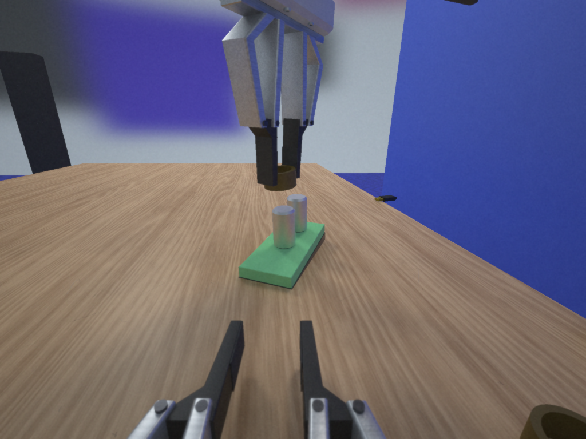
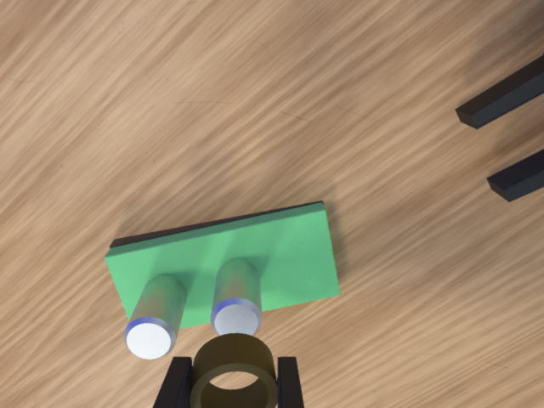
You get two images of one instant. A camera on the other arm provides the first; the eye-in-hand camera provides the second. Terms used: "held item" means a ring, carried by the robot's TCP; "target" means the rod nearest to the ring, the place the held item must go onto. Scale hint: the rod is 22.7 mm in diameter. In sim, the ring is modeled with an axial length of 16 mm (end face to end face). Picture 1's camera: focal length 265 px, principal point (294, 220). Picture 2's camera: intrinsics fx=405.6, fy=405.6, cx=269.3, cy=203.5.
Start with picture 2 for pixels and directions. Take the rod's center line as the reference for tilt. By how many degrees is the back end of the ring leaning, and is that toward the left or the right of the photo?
3.5°, toward the right.
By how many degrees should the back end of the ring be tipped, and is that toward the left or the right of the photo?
3.5°, toward the left.
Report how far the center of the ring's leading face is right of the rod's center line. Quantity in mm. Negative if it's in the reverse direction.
0
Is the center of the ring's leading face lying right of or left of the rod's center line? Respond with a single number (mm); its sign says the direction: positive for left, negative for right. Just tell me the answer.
0
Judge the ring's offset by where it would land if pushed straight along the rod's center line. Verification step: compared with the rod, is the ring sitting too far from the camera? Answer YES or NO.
YES
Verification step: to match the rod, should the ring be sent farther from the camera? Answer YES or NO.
NO
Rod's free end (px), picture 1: (283, 208)
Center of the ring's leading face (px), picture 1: (280, 185)
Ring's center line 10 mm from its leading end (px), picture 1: (279, 175)
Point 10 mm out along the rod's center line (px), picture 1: (283, 199)
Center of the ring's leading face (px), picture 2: (233, 365)
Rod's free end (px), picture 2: (236, 322)
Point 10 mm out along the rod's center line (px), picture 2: (235, 337)
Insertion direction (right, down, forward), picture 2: [-0.05, -0.33, 0.94]
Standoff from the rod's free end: 22 mm
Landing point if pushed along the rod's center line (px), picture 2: (235, 329)
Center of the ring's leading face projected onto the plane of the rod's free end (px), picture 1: (281, 208)
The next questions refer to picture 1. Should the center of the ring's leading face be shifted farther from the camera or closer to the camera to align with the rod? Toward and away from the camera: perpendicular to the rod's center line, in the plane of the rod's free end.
Closer
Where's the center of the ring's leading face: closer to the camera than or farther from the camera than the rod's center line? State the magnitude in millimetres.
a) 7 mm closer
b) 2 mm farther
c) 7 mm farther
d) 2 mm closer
b
